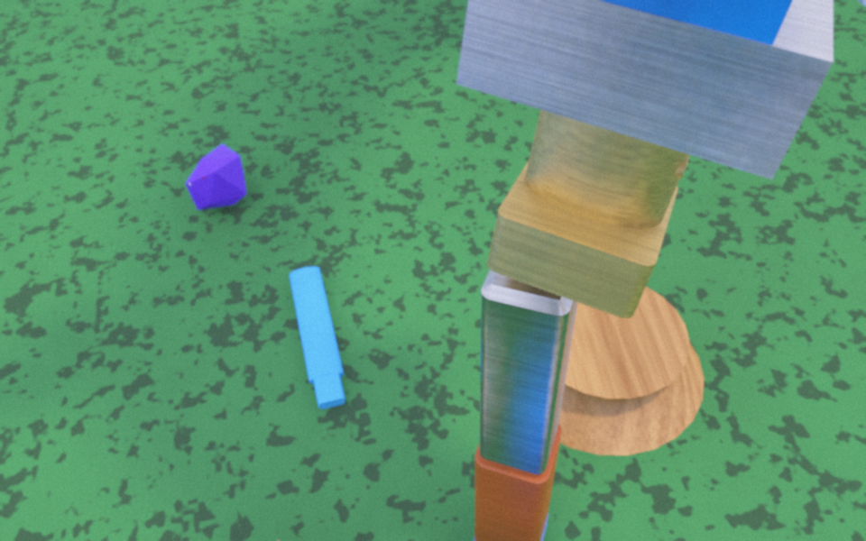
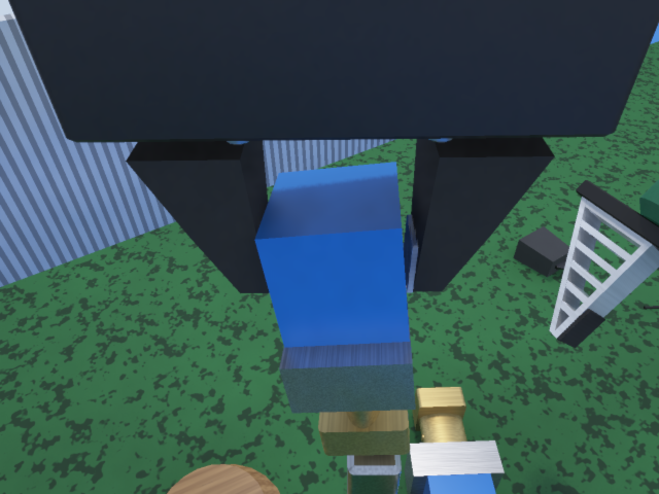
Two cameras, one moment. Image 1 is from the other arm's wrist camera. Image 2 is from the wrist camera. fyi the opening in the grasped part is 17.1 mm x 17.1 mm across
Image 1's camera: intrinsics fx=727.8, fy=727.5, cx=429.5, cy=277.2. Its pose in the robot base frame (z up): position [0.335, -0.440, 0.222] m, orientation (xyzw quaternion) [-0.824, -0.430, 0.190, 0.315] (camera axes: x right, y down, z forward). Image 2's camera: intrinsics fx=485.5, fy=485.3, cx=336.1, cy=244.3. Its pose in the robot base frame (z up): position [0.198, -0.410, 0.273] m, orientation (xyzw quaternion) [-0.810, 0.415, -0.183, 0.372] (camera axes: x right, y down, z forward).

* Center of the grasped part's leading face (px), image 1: [575, 251]
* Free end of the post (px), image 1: [534, 268]
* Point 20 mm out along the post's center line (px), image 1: [541, 186]
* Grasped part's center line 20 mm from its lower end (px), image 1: [604, 160]
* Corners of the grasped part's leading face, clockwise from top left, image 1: [528, 192], [658, 235], [631, 322], [483, 269]
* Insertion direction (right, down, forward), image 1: [0.04, 0.68, 0.73]
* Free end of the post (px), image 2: [373, 445]
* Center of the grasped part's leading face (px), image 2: [367, 418]
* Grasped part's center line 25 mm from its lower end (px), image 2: [359, 365]
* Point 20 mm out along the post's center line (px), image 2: [376, 412]
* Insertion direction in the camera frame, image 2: [0.01, 0.75, 0.66]
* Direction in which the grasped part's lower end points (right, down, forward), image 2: [0.13, 0.82, 0.56]
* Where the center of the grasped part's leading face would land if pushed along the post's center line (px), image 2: [366, 425]
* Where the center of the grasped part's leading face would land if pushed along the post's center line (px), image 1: [572, 269]
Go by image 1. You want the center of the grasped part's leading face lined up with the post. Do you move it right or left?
Left
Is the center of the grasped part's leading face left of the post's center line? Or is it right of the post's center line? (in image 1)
Right
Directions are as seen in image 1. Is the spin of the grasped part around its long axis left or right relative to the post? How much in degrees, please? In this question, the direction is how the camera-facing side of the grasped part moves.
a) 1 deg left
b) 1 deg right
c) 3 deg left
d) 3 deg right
c
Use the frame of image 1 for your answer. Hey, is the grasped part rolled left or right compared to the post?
Left
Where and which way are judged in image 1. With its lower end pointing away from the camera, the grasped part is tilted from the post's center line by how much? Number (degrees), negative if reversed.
-6
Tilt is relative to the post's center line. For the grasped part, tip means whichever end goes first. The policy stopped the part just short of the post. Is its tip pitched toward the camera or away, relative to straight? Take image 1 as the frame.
Its tip is pitched toward the camera.
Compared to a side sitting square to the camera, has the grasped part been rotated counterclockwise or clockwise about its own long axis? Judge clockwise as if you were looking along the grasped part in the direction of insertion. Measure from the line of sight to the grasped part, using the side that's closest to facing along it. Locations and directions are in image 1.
Clockwise
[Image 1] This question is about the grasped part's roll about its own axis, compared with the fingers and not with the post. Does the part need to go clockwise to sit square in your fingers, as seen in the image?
No
